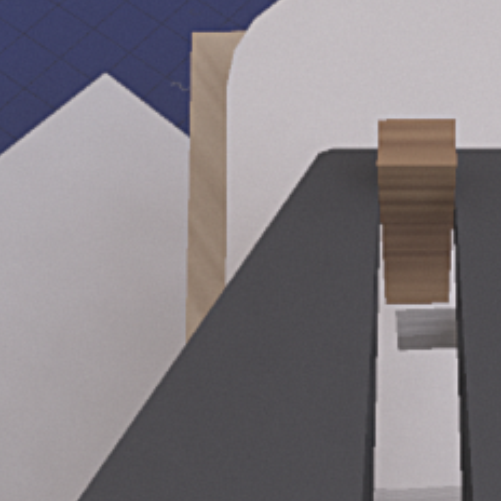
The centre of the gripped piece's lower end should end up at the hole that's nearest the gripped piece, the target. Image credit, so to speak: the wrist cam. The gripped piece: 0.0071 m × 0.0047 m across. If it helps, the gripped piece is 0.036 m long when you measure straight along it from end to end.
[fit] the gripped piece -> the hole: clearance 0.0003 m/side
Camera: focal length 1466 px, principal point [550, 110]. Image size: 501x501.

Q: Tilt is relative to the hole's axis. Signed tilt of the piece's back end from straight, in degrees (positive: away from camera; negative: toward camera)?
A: -7°

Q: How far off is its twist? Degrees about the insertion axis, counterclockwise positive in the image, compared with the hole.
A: -3

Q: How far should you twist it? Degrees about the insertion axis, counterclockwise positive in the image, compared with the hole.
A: +3

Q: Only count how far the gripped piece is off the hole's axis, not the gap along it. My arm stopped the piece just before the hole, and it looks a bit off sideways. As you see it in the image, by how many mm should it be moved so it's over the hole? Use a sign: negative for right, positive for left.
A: -2.3 mm

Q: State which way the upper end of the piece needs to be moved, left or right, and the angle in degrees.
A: Right, 3 degrees
